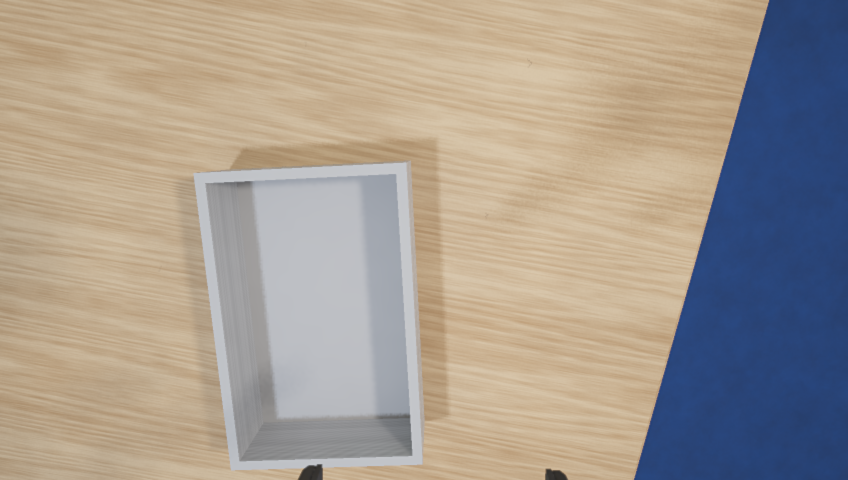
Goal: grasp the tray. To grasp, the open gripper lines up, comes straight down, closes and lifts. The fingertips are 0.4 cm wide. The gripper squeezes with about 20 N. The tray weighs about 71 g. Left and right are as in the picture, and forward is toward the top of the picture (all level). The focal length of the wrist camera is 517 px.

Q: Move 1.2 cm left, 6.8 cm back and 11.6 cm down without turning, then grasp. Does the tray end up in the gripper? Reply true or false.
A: false

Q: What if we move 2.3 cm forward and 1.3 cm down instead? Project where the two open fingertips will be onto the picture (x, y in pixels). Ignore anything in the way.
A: [333, 335] and [536, 338]

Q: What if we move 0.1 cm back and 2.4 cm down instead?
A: [342, 417] and [522, 420]

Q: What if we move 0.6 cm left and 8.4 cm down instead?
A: [358, 326] and [479, 327]

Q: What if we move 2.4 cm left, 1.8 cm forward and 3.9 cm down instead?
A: [262, 318] and [424, 320]

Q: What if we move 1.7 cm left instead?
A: [239, 472] and [459, 476]

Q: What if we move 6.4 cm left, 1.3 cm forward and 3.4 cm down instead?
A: [104, 343] and [269, 345]

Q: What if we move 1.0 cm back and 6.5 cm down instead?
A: [367, 377] and [501, 379]
